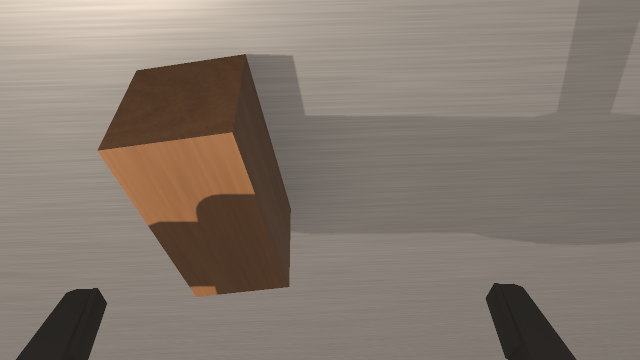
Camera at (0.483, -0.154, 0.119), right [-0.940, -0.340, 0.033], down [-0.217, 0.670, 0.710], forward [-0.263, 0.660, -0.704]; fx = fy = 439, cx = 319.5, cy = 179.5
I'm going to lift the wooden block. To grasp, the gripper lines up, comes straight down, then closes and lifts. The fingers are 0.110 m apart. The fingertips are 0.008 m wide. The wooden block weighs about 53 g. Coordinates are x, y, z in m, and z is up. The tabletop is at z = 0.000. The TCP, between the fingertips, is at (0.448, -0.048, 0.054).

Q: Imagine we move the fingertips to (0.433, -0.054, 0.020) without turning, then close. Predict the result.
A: A finger hits the wooden block on the way in.

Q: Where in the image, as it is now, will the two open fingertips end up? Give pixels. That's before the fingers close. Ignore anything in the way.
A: (182, 202) and (506, 201)

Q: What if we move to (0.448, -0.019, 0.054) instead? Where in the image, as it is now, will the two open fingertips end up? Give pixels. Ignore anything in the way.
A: (102, 338) and (438, 332)

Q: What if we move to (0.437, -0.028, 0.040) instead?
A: (150, 293) and (470, 289)

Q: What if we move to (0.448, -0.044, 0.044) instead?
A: (113, 270) and (473, 267)
